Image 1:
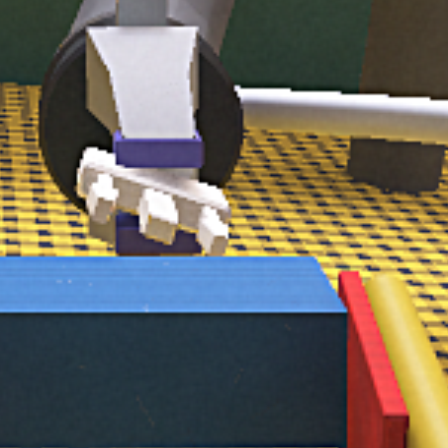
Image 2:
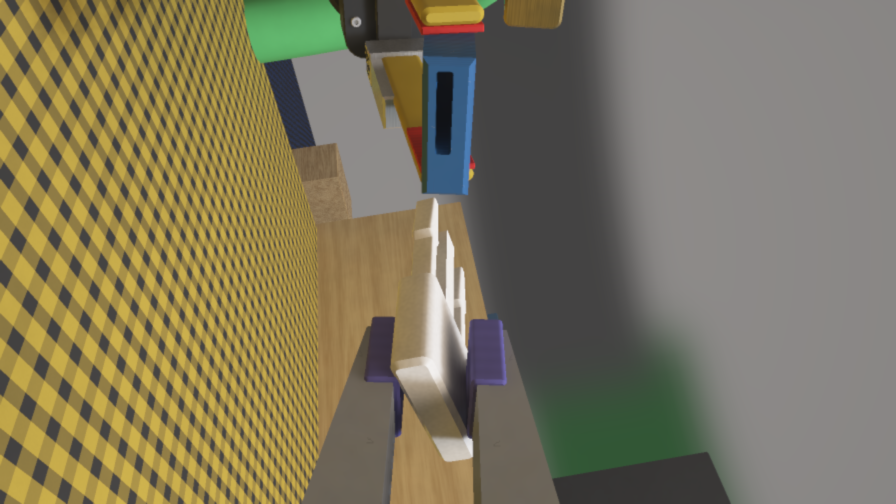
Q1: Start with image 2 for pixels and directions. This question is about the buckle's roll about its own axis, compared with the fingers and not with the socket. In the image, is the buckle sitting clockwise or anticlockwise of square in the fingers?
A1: anticlockwise
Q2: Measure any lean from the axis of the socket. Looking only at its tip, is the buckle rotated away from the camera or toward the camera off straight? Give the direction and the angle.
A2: Toward the camera, 2°
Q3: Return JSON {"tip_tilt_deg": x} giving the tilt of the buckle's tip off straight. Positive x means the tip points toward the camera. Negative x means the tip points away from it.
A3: {"tip_tilt_deg": 2}
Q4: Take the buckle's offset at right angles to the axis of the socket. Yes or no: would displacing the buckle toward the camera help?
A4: Yes
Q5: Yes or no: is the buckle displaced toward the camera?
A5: No
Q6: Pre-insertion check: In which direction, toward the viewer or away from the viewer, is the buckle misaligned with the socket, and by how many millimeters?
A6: Away from the viewer, 2 mm
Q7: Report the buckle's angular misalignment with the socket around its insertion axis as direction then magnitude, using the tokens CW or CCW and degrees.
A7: CCW 18
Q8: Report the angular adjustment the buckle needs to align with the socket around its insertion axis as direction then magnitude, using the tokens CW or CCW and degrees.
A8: CW 18
